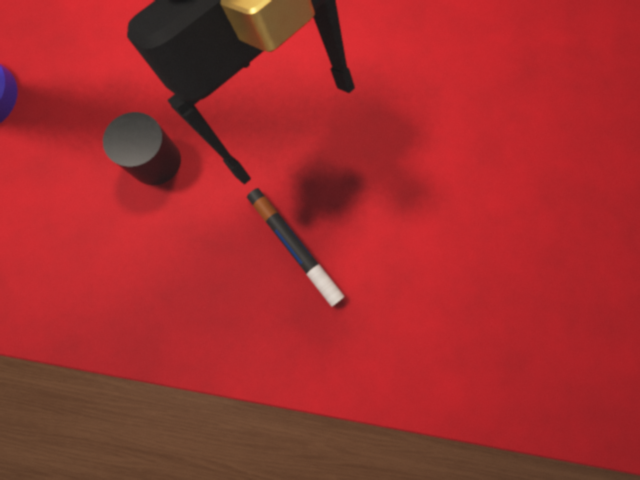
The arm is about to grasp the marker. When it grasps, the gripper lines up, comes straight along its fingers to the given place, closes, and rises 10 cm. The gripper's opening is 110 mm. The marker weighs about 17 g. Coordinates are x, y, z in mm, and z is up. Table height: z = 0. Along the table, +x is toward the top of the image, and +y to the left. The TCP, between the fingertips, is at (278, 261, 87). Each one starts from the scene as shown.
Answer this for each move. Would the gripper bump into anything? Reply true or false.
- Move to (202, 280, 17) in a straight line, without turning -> false
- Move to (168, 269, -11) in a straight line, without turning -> true
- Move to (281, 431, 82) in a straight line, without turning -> false
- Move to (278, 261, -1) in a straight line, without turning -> true
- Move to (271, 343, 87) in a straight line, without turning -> false
